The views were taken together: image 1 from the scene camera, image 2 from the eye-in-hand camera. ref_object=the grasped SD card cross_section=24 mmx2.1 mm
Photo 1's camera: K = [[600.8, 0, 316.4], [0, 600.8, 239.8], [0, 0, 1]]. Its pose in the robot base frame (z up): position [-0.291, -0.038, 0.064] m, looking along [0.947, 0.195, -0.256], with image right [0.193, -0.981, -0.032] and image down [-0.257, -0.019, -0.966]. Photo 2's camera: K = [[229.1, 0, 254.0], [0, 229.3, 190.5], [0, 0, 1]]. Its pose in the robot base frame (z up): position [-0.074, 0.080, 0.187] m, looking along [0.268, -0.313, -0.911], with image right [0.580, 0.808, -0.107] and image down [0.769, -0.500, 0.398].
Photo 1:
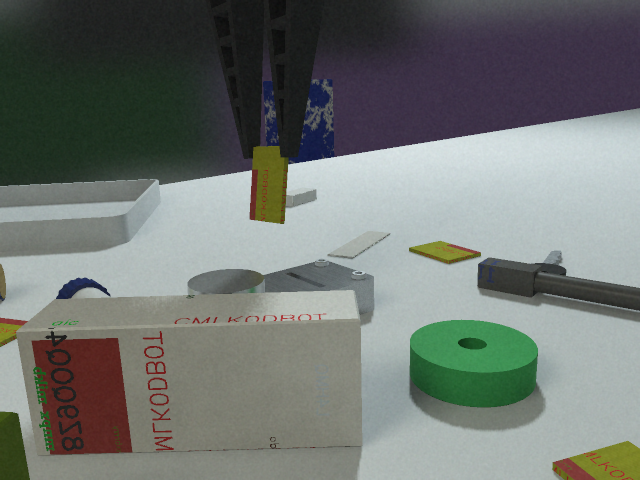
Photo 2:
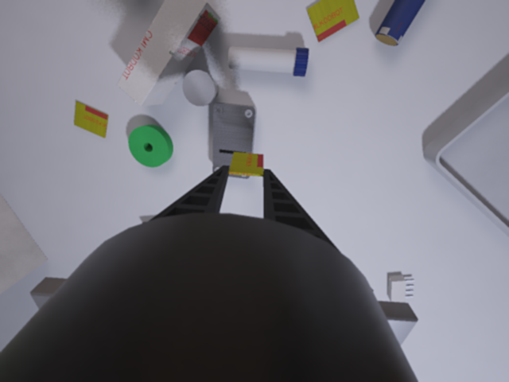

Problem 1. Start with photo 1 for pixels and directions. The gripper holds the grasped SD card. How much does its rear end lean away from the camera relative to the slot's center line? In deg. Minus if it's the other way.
10
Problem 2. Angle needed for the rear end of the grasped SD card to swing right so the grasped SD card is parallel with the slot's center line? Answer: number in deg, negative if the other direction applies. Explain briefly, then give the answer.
Leading end at (266, 221)
30 mm back along its center line: (270, 151)
If it were straight, that would be at (262, 151)
The difference has a component of 7.8 px right
At about 2.39 px/mm, that's 7.8 / 2.39 = 3.3 mm
Its rear end leans asin(3.3 / 30) = 6° that way, so its leading end points left
=> -6
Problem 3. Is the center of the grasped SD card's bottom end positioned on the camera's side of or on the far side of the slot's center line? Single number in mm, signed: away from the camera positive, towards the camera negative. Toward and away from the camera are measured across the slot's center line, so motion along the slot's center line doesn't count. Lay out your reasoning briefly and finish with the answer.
Photo 1: leading end at (266, 221), slot at (304, 279)
Photo 2: leading end at (248, 154), slot at (232, 152)
Let g be the gap along the axis, d the offset away from photo 1's camera, and s the offset to the right in photo 1
s ≈ -15.2 mm
In photo 1 it looks 25.4 mm out along the axis: 0.95 g + 0.32 d + 0.01 s = 25.4
In photo 2 it looks 10.9 mm across the axis (right is positive): 1.0 d - 0.01 s = 10.9
Solving: g = 23.3 mm, d = 10.7 mm
=> 10.7
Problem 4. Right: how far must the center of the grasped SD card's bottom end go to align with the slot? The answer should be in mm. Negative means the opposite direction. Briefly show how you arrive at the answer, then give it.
Leading end at (266, 221), slot at (304, 279)
Gap along the axis ≈ 23.3 mm
Pushed straight in, it lands at (269, 273)
Its miss has a component of 35.4 px left
Scale that way ≈ 2.33 px/mm
Offset = 35.4 / 2.33 = 15.2 mm
=> 15.2
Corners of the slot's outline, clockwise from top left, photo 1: (284, 273), (290, 272), (326, 285), (320, 287)
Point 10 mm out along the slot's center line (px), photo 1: (304, 256)
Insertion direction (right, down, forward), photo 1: [0.03, 0.97, 0.26]
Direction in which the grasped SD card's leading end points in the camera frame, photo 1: [-0.07, 1.00, 0.07]
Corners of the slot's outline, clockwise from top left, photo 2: (219, 149), (246, 152), (245, 155), (219, 152)
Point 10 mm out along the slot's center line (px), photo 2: (230, 155)
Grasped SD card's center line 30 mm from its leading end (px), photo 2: (246, 172)
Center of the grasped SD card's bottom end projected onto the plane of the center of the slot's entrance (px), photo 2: (252, 147)
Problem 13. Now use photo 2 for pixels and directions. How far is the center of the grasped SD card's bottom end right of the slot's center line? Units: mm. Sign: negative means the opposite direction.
18.0
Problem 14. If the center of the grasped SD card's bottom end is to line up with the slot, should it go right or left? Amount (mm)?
Left, 18.0 mm
